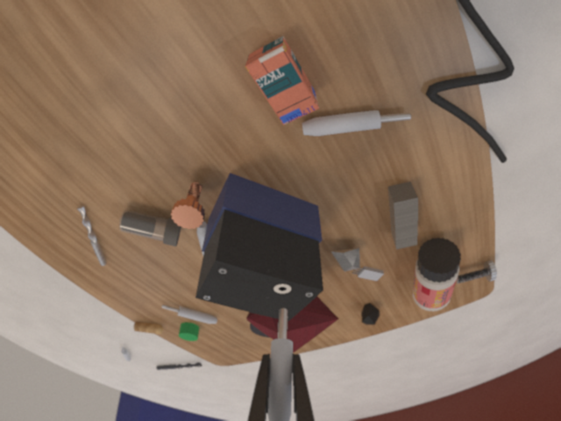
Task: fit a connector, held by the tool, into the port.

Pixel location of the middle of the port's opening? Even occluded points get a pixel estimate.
x=282, y=288
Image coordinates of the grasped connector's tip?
x=283, y=309
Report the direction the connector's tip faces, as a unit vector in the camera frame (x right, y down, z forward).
[0.03, -0.67, 0.75]
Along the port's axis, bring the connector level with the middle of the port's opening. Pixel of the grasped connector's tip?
x=283, y=286
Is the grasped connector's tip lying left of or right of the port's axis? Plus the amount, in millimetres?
0 mm
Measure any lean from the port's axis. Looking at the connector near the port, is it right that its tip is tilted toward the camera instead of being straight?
No
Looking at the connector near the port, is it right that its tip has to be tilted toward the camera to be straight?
Yes
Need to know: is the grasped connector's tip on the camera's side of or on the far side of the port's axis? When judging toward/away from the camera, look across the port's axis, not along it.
Camera's side
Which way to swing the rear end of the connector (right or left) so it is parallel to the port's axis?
Right
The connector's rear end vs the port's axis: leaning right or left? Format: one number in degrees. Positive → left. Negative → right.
+2
